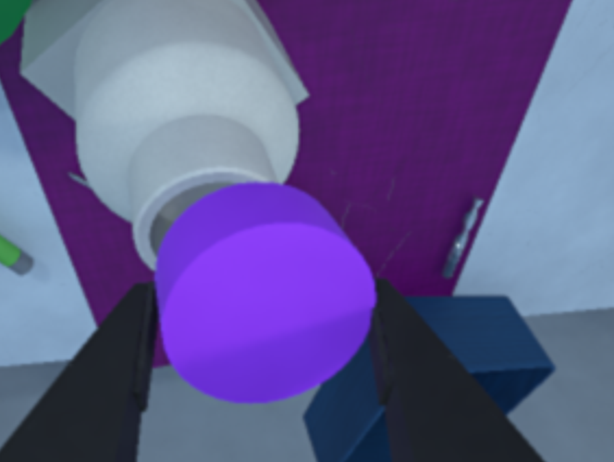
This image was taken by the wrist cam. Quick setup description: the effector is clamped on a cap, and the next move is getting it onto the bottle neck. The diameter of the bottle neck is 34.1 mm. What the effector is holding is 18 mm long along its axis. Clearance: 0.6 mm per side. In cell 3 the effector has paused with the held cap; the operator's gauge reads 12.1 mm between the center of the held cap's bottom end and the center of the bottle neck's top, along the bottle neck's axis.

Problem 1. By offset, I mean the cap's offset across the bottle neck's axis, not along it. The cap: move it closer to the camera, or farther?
Closer
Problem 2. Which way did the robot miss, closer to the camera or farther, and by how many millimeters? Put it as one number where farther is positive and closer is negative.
+1.3 mm
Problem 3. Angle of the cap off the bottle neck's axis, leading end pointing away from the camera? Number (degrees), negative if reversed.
+16
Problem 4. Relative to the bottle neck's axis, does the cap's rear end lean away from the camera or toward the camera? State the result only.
Toward
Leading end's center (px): [251, 271]
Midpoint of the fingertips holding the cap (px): [261, 289]
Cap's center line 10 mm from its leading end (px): [262, 297]
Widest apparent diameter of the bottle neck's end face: 151 px
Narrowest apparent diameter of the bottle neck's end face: 109 px
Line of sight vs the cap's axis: 33°
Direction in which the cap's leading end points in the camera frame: [-0.24, -0.54, 0.81]
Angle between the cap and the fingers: 21°
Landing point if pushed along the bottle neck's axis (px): [239, 231]
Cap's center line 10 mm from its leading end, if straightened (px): [262, 308]
